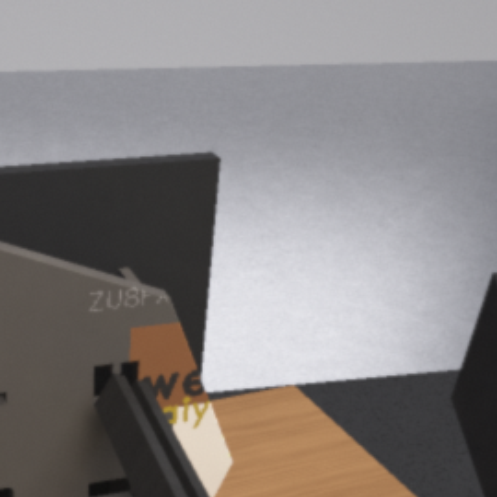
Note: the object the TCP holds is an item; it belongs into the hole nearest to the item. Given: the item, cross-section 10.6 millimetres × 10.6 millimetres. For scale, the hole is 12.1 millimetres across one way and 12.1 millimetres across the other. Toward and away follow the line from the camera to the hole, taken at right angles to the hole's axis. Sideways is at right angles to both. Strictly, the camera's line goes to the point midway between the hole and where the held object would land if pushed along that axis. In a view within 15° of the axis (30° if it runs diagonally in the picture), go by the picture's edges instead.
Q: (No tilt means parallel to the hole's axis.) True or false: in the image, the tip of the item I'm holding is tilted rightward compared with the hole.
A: True
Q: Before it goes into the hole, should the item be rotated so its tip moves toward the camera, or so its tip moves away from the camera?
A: It should be rotated so its tip moves away from the camera.
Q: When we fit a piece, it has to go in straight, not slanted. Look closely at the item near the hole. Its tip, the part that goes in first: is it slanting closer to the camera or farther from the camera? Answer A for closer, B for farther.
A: A
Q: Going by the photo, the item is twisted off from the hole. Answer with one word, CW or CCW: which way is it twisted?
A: CW
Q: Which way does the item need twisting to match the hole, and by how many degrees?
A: Counterclockwise, 26°
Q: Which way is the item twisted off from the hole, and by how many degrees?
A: Clockwise, 26°
